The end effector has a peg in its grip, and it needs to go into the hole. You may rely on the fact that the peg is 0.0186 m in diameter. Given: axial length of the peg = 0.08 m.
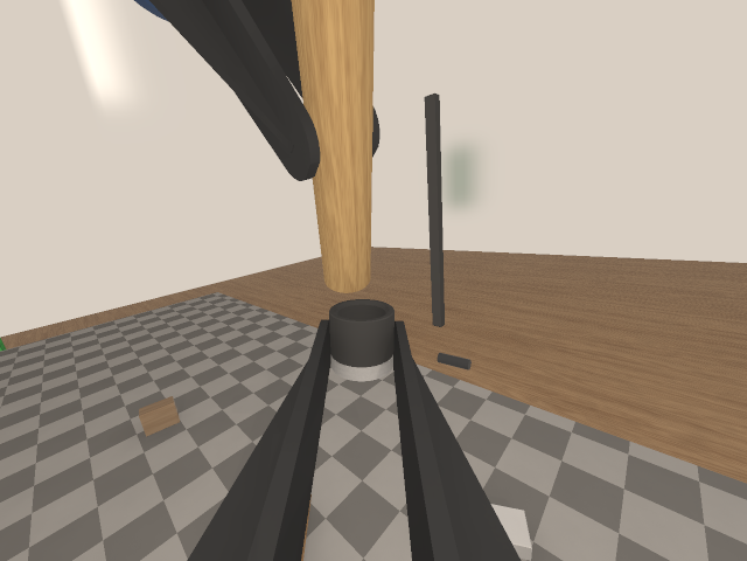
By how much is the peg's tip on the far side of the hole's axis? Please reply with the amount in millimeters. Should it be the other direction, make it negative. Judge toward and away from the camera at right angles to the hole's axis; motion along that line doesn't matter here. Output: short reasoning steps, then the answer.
Tip at [347, 277], hole at [361, 309]
Gap along the axis ≈ 11.1 mm
Pushed straight in, it lands at [348, 303]
Its miss has a component of 5.6 px away from the camera
Scale that way ≈ 0.84 px/mm
Offset = 5.6 / 0.84 = 6.7 mm
Final answer: 6.7
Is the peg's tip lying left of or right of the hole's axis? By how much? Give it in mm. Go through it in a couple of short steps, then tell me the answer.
Tip at [347, 277], hole at [361, 309]
Gap along the axis ≈ 11.1 mm
Pushed straight in, it lands at [348, 303]
Its miss has a component of 13.6 px left
Scale that way ≈ 2.49 px/mm
Offset = 13.6 / 2.49 = 5.5 mm
Final answer: Left, 5.5 mm
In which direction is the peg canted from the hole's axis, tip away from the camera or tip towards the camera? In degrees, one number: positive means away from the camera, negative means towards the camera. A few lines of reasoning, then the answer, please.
If it were straight, the peg would be seen about 76° from end-on
It's seen about 51° from end-on
Its tail end leans 76 - 51 = 25° towards the camera, so its tip points away from the camera
Final answer: 25
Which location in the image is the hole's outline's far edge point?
[361, 301]
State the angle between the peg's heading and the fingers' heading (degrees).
55°
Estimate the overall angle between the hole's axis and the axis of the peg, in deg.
25°
